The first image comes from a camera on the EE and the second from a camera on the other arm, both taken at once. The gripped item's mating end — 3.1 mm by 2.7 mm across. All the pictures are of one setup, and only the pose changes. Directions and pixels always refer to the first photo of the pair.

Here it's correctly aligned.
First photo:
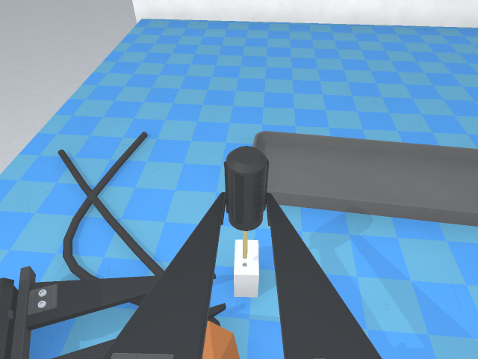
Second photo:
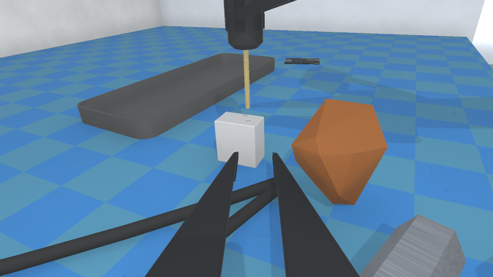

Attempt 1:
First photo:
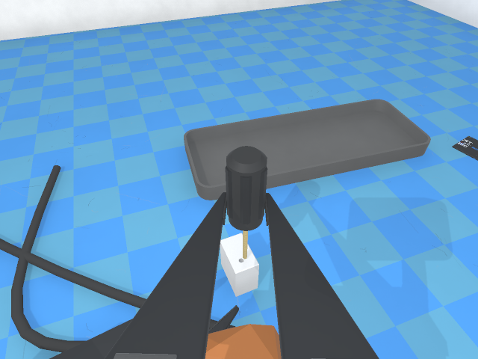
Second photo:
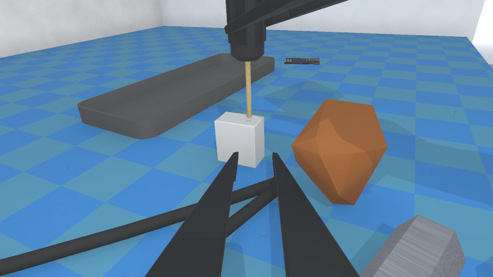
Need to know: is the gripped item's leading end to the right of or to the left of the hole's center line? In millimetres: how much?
right, 2.4 mm

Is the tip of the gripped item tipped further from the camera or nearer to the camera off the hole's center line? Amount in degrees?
0°
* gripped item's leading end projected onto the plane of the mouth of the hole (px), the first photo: [244, 258]

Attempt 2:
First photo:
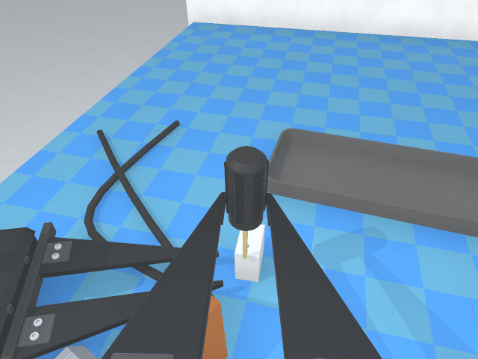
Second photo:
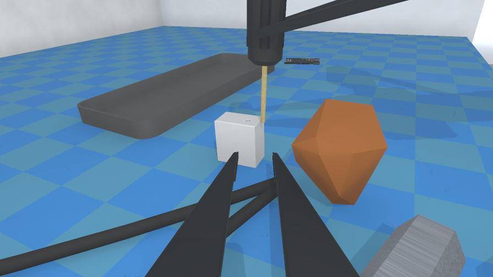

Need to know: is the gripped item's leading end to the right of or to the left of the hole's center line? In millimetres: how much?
left, 1.4 mm

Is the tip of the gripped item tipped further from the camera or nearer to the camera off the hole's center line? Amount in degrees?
further, 2°
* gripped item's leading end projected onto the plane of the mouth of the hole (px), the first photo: [244, 257]

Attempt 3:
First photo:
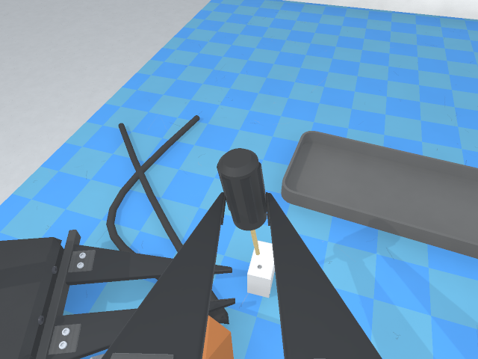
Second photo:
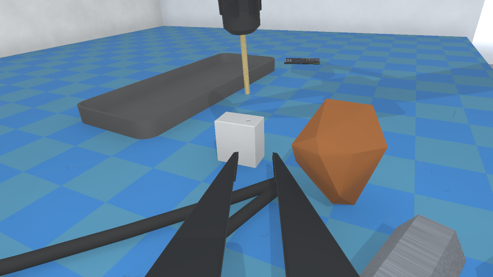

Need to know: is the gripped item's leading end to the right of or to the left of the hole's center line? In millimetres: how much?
left, 1.7 mm

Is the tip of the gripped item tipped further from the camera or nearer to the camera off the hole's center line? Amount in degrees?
nearer, 1°
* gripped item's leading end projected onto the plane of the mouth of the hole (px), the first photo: [257, 267]

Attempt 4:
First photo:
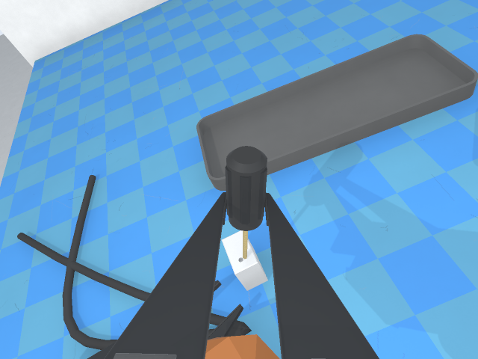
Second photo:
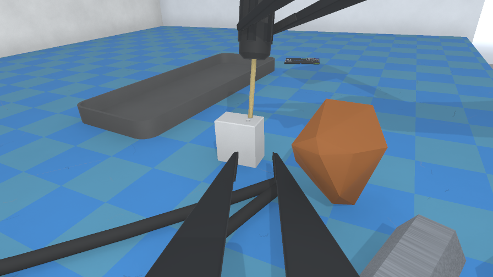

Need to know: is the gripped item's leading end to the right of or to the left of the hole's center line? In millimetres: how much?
right, 3.1 mm

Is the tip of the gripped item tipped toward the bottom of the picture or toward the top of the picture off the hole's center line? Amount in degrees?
down, 8°
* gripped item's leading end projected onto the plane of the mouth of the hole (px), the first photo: [245, 257]

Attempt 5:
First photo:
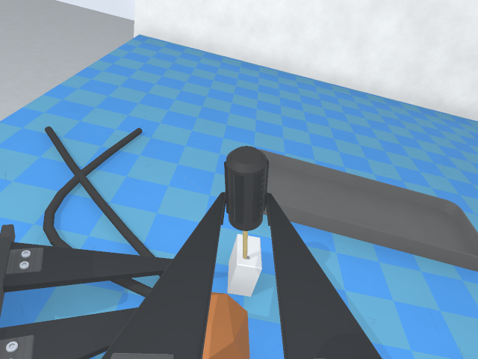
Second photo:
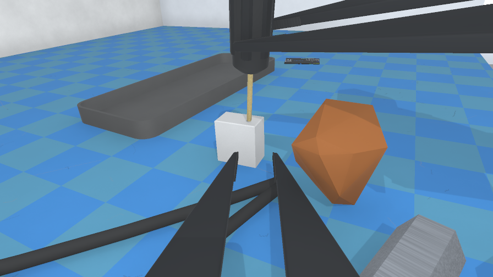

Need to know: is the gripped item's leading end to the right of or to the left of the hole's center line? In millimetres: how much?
left, 1.8 mm

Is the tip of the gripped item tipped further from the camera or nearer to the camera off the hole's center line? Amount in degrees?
further, 12°
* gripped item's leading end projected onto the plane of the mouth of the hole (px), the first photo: [244, 258]
